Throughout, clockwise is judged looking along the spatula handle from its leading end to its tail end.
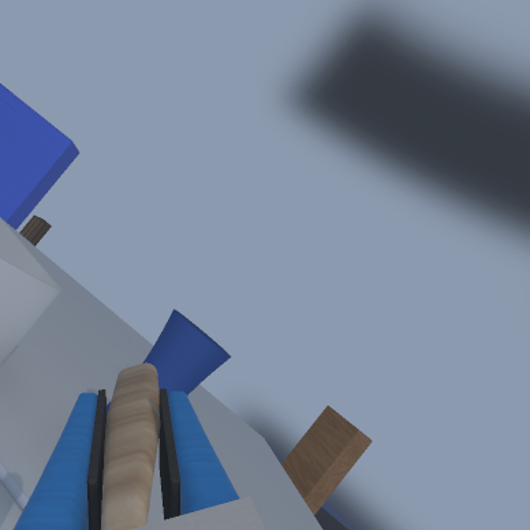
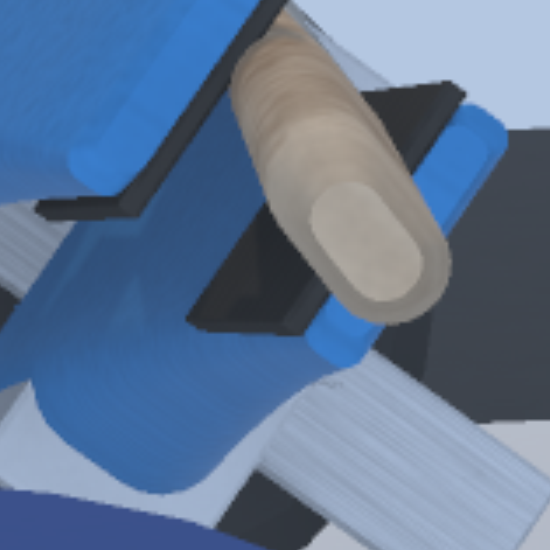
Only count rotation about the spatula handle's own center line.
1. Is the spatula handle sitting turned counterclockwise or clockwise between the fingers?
Clockwise
